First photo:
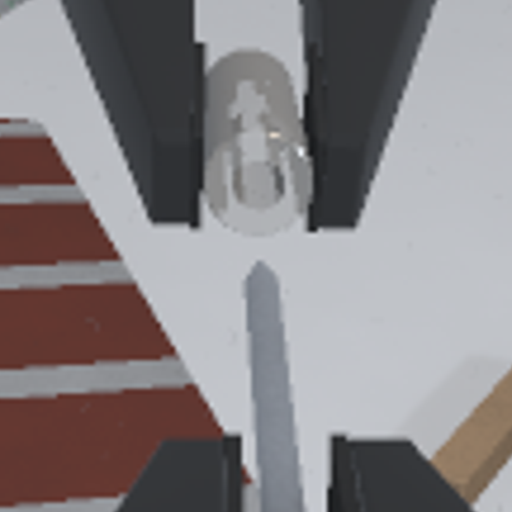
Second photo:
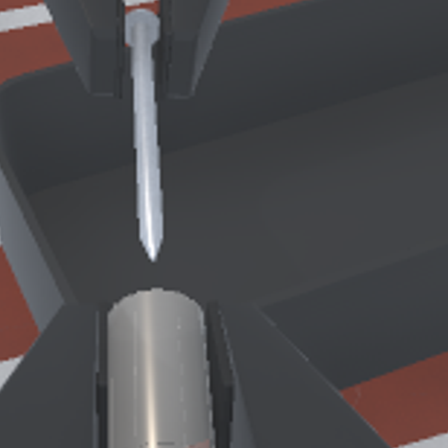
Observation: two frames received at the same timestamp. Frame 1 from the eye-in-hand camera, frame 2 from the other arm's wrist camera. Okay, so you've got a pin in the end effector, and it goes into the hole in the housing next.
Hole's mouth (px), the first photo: (258, 185)
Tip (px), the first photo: (259, 262)
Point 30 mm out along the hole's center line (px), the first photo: (270, 285)
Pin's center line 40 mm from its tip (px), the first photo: (278, 466)
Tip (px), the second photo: (152, 260)
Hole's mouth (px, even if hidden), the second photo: (155, 317)
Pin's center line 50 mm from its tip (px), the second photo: (142, 58)
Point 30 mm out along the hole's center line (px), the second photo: (148, 156)
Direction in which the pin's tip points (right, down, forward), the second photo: [0.00, 0.70, -0.71]
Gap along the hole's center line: 13 mm
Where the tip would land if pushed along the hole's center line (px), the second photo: (156, 336)
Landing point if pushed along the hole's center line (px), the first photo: (254, 220)

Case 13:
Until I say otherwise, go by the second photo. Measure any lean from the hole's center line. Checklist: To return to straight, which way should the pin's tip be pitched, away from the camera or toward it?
The tip should be pitched 4° away from the camera.

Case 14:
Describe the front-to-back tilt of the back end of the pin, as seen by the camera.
Leaning away from the camera

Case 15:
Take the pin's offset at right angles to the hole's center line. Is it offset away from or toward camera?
Away

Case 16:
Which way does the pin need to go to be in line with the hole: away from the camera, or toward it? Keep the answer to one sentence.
It needs to go toward the camera.
